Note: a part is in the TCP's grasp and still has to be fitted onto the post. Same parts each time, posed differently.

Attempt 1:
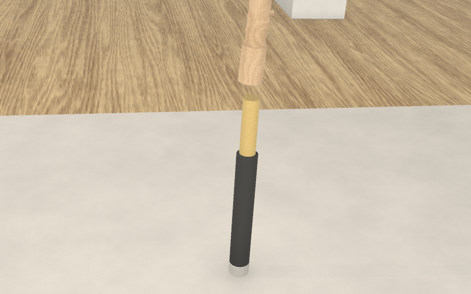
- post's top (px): (251, 97)
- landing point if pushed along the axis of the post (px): (249, 94)

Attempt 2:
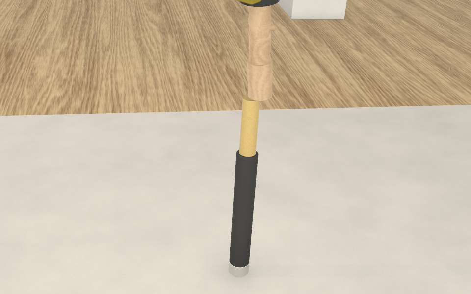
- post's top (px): (251, 97)
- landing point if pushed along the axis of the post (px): (259, 98)

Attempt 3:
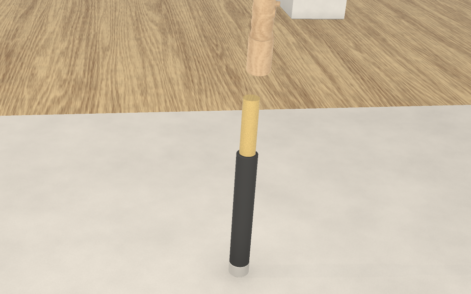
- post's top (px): (251, 97)
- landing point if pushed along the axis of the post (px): (256, 96)

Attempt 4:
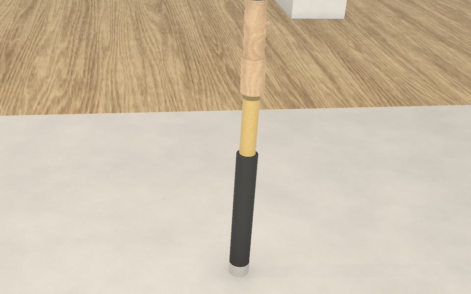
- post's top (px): (251, 97)
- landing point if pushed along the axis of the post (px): (252, 96)

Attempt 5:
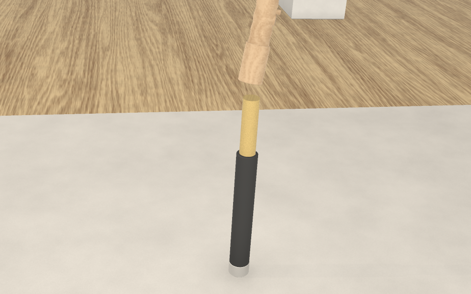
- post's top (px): (251, 97)
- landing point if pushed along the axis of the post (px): (248, 96)

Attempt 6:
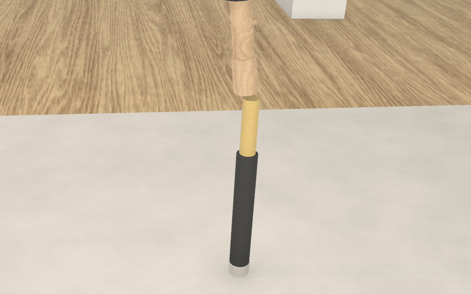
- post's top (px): (251, 97)
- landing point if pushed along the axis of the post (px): (245, 95)

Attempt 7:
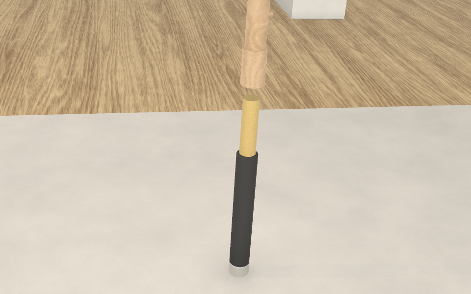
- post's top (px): (251, 97)
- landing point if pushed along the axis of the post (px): (251, 97)

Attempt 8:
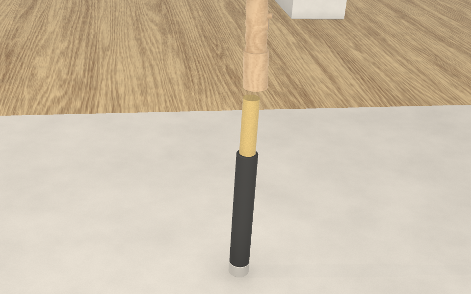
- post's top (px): (251, 97)
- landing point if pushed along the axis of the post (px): (254, 99)
